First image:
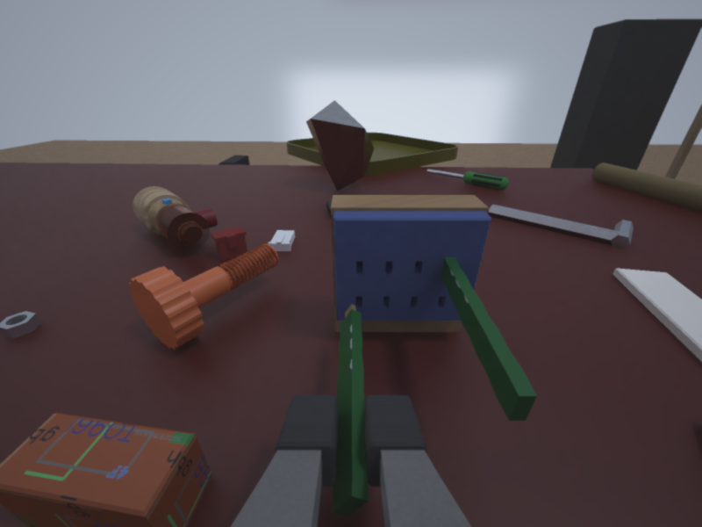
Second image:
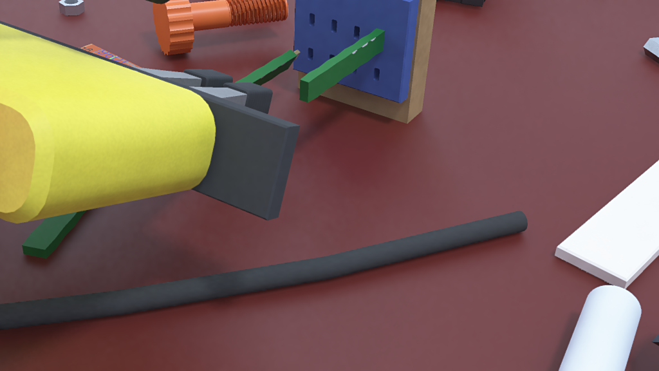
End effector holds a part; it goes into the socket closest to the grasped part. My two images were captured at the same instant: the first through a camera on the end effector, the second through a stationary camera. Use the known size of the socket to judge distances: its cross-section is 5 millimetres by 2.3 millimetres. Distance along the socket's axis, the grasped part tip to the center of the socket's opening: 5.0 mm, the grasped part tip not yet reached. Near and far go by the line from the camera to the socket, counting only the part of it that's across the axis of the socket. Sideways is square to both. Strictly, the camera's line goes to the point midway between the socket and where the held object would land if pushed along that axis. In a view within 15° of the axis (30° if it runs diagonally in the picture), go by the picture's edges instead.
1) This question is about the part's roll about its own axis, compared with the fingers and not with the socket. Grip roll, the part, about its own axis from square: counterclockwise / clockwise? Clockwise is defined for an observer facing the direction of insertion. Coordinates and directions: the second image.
Clockwise
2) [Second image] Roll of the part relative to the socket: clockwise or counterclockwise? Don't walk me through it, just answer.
Clockwise
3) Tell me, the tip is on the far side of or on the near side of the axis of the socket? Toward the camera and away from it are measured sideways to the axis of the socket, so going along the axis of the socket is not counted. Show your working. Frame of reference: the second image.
The second image: tip at (296, 54), socket at (310, 54)
The first image: tip at (350, 309), socket at (359, 302)
Let g be the gap along the axis, d the offset away from the second image's camera, and s the offset downward in the second image
s ≈ -2.6 mm
In the second image it looks 4.5 mm out along the axis: 0.63 g + 0.78 d = 4.5
In the first image it looks -3.0 mm across the axis (right is positive): -0.78 d + 0.63 s = -3.0
Solving: g = 5.0 mm, d = 1.7 mm
So: Far side
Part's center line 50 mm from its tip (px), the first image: (349, 473)
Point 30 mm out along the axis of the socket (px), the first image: (361, 371)
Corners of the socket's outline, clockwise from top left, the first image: (355, 296), (362, 296), (362, 307), (355, 307)
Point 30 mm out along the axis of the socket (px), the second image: (265, 82)
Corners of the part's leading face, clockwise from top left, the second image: (297, 49), (300, 52), (295, 60), (292, 57)
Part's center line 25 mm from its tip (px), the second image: (258, 78)
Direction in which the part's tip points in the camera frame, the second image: [0.51, -0.45, 0.73]
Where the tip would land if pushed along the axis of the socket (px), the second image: (303, 50)
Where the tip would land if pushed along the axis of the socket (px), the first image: (350, 300)
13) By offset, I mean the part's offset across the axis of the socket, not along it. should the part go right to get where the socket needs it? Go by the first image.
yes
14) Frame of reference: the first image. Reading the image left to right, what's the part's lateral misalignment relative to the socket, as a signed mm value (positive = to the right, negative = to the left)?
-3.0 mm
